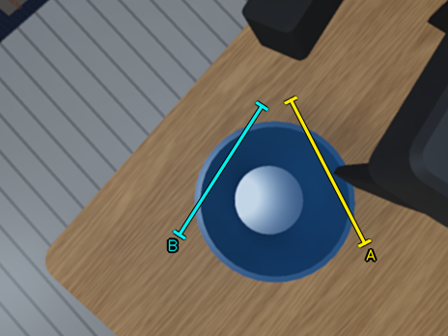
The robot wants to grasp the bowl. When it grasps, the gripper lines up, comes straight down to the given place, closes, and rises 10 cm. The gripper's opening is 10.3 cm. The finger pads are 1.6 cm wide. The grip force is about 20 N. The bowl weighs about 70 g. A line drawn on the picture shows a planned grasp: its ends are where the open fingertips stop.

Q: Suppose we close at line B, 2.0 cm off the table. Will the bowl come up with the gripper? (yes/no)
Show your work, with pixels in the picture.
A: Open fingertips: [179, 234] and [261, 106]
Way in: clear.
The fingers overlap it by 2.3 cm from their tips.
They meet a corner or a slope.
That's too steep for friction to hold.
Answer: no
